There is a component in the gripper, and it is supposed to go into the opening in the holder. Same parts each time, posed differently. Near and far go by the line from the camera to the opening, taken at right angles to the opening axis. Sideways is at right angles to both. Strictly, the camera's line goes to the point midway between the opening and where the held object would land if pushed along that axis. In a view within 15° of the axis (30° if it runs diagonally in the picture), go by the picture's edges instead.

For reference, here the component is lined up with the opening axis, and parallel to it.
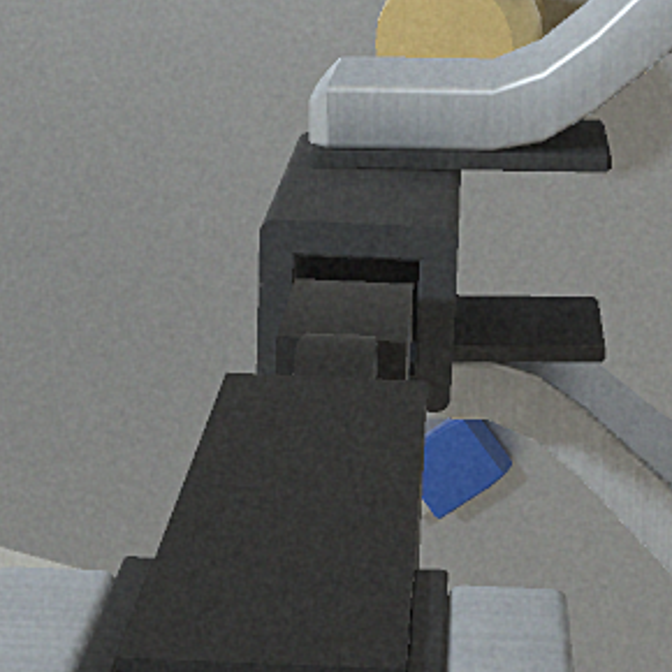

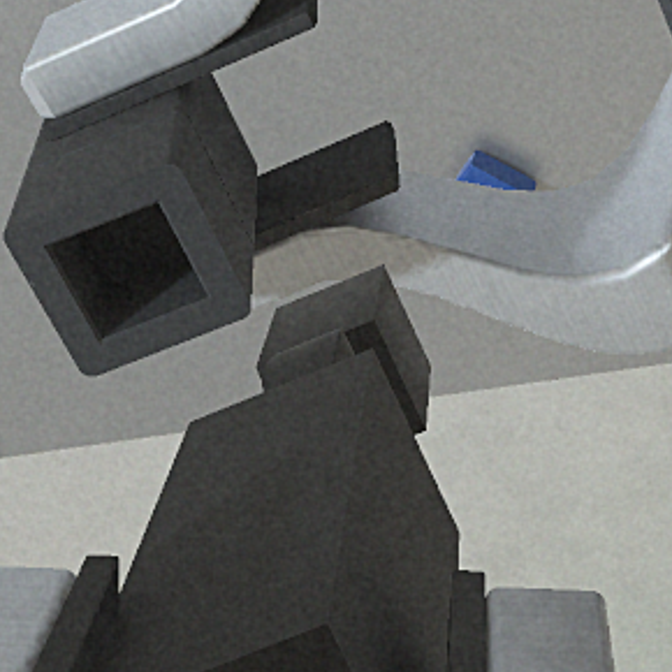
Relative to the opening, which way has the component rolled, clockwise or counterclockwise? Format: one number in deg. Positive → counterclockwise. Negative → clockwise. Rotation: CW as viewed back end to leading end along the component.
2
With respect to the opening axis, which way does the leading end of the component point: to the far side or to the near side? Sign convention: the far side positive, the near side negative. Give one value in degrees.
9
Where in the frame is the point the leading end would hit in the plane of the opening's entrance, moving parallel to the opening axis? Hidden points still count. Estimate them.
(349, 262)
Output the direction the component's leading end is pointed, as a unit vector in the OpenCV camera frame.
[-0.01, -0.23, 0.97]

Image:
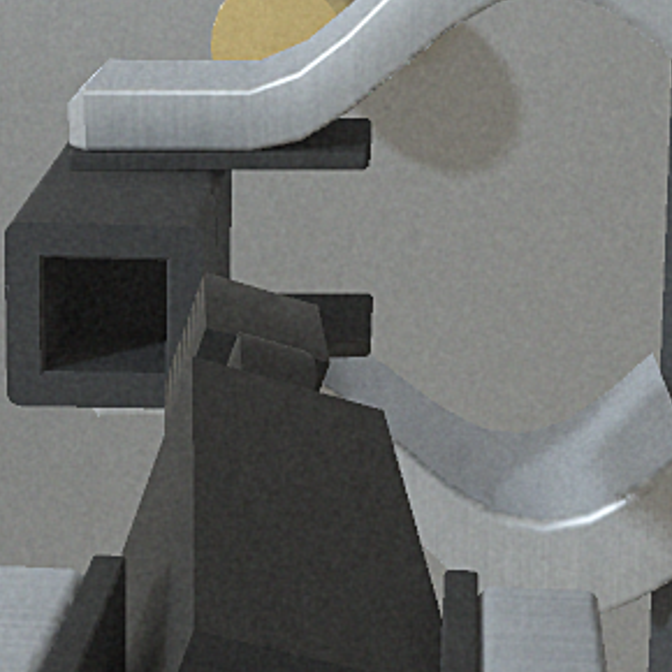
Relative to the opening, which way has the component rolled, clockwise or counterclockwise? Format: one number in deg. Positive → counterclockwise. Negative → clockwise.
-18
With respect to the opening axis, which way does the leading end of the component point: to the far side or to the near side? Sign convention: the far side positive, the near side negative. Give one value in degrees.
2
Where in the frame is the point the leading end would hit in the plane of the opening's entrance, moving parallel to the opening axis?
(248, 308)
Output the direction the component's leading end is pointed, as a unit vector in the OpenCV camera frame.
[-0.18, -0.23, 0.96]

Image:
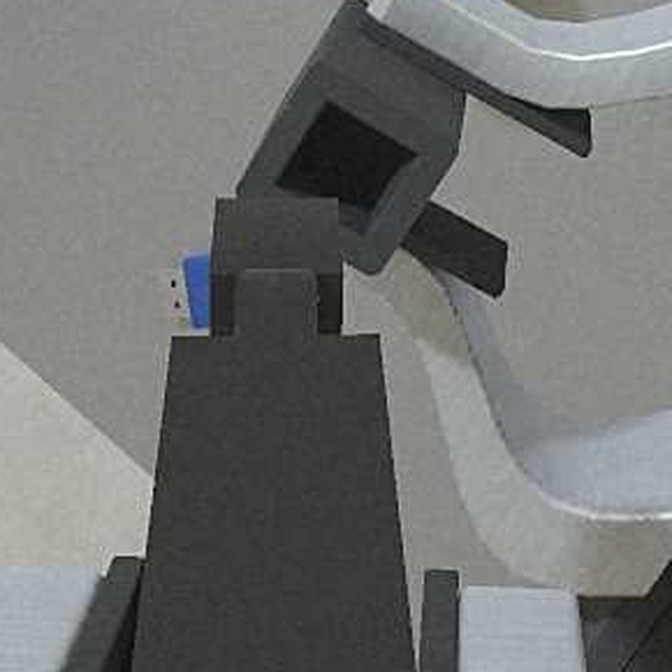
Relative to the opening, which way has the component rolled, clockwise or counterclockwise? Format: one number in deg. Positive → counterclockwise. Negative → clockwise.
29
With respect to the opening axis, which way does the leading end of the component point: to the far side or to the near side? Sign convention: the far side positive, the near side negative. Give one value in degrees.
-2
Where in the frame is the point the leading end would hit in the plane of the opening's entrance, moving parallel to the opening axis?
(321, 142)
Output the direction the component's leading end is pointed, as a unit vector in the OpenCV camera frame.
[-0.12, -0.38, 0.92]

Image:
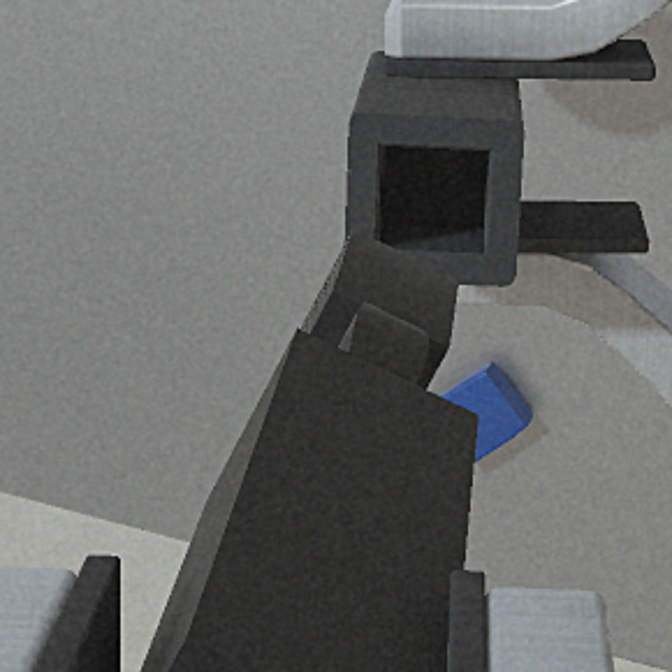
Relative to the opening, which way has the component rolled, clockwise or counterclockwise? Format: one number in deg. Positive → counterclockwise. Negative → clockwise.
-24
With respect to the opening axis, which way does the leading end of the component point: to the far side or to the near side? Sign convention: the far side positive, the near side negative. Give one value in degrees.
-4
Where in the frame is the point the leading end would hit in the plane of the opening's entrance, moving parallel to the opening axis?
(394, 215)
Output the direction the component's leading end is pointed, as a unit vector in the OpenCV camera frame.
[0.03, -0.29, 0.96]

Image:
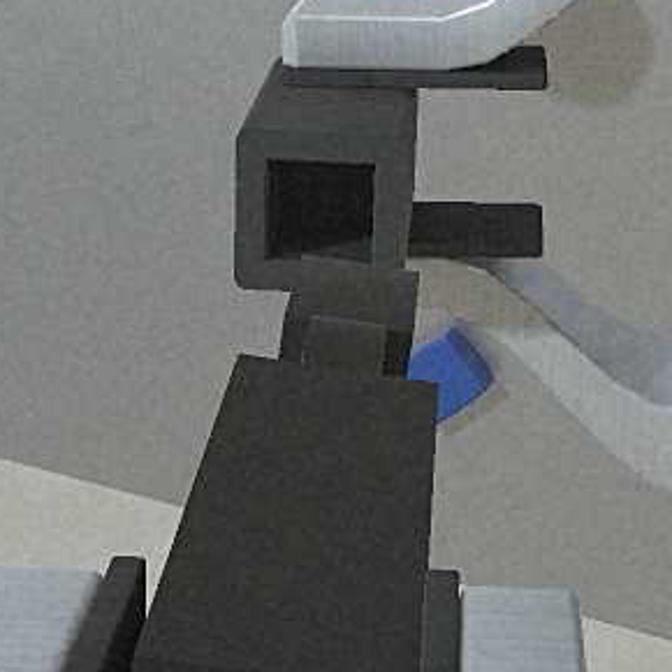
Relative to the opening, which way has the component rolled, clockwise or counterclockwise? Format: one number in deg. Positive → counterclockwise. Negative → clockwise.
-6
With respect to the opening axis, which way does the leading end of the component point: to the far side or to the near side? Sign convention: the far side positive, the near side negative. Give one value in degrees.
0
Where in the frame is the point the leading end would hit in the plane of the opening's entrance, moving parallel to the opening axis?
(373, 209)
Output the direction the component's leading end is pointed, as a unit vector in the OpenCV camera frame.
[-0.01, -0.27, 0.96]

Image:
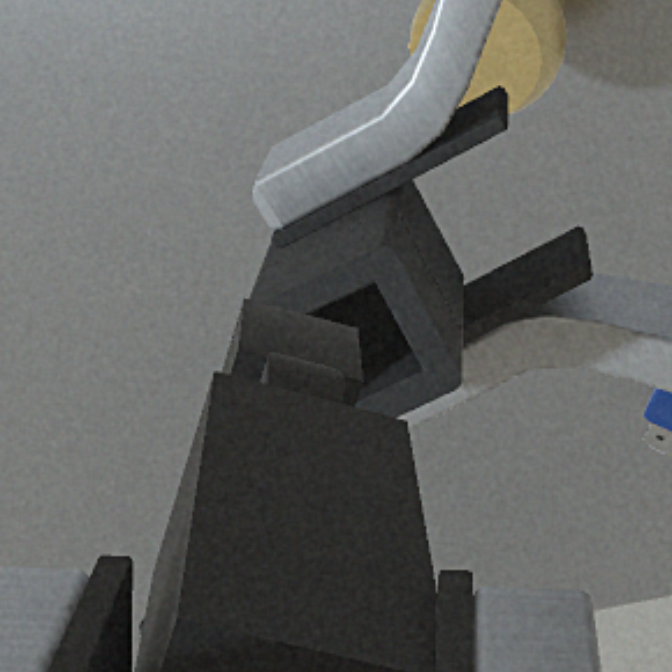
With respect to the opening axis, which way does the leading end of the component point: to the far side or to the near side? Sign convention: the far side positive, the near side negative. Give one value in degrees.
5
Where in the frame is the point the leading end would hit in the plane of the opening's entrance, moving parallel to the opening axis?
(312, 268)
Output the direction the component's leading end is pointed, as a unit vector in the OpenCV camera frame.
[-0.12, -0.18, 0.98]

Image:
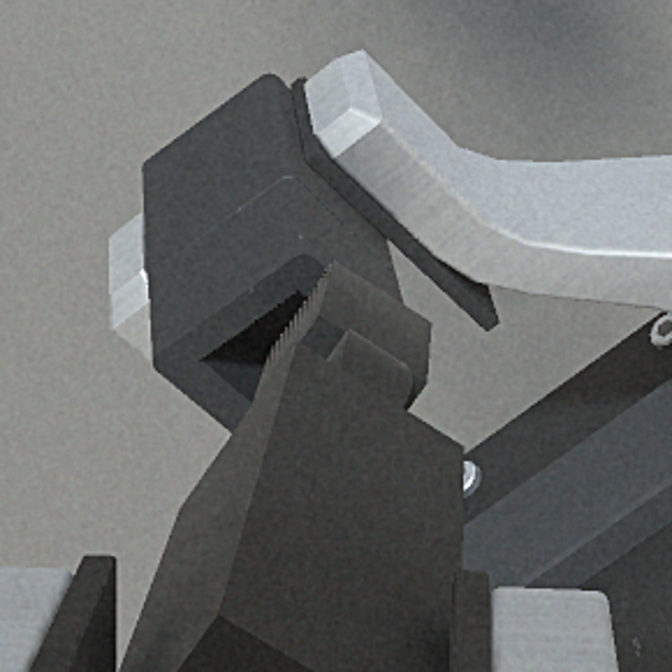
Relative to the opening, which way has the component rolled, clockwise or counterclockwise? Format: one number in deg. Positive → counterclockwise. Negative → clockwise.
19
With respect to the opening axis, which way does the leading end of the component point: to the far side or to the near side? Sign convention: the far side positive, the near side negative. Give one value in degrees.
19
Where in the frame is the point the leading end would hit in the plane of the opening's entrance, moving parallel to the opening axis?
(347, 317)
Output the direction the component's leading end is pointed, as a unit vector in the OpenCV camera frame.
[-0.01, -0.23, 0.97]
